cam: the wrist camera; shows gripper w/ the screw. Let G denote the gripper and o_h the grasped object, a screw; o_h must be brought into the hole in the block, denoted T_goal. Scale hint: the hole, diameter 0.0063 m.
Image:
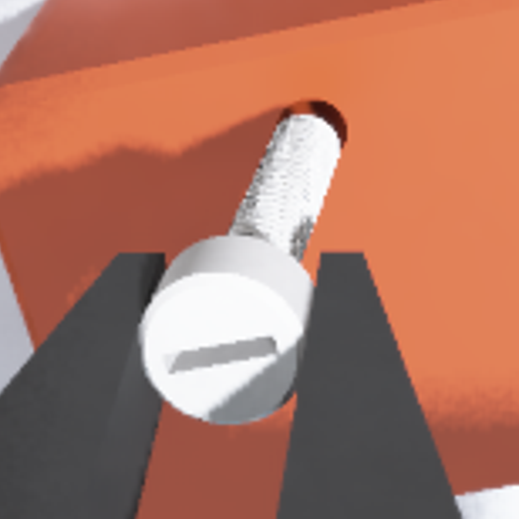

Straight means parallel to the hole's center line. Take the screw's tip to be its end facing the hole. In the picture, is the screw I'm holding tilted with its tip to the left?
No
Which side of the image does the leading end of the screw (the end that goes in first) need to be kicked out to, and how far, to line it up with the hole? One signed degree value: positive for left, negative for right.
4°
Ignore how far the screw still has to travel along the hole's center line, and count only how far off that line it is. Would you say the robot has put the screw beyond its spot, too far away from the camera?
No
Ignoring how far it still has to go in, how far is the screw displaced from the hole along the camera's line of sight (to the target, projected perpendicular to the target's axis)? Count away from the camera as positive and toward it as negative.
-1.0 mm
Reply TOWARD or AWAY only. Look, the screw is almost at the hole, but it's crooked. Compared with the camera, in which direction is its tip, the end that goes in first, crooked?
AWAY
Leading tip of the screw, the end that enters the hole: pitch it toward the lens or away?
Toward the lens
